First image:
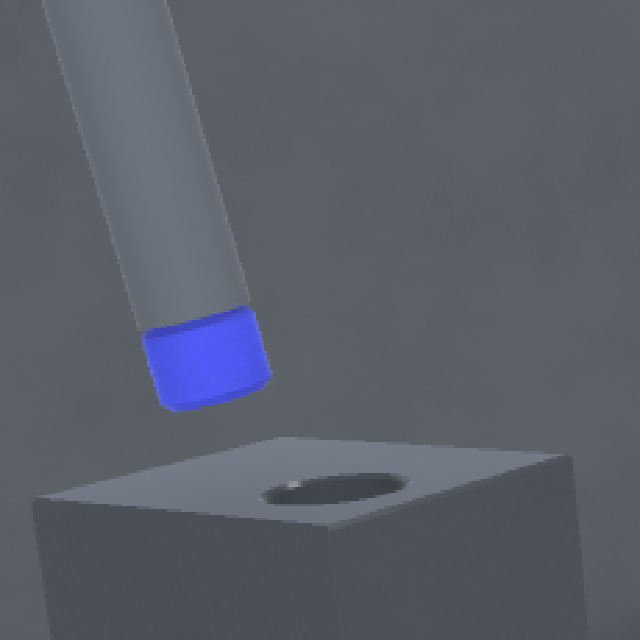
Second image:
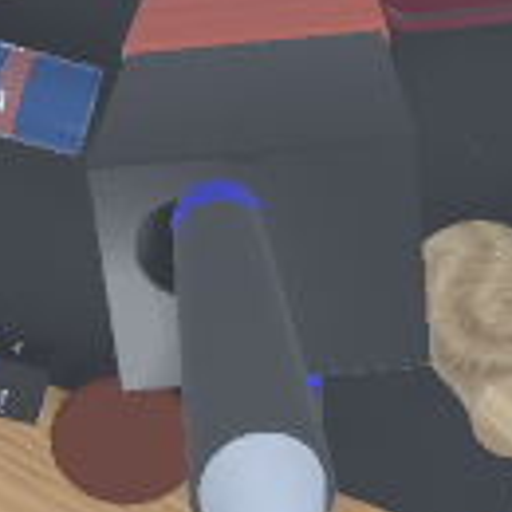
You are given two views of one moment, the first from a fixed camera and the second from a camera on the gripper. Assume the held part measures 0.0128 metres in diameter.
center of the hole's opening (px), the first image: (335,488)
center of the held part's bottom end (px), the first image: (218,397)
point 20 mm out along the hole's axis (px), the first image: (316,318)
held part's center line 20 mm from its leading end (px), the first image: (168,224)
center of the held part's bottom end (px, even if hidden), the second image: (216,219)
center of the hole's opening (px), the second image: (191,249)
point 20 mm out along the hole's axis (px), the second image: (182,316)
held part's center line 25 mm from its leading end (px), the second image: (228,290)
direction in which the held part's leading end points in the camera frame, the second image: [-0.11, -0.20, 0.97]
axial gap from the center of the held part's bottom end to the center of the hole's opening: 12.5 mm
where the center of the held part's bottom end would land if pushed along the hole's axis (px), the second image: (219,183)
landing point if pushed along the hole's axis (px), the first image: (232,505)

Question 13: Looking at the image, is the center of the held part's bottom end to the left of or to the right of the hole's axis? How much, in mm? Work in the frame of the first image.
11.9 mm left

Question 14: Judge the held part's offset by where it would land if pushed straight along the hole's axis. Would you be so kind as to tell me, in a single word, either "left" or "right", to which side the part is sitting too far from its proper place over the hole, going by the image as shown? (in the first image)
left

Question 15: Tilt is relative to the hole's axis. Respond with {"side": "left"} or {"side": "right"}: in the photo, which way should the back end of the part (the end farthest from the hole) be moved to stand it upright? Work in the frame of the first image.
{"side": "right"}

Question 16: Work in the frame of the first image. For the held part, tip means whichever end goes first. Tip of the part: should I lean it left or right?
Left.

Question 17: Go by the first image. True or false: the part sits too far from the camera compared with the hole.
False

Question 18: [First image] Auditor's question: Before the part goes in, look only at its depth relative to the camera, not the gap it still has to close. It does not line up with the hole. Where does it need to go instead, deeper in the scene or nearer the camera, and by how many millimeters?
Deeper in the scene, 2.9 mm
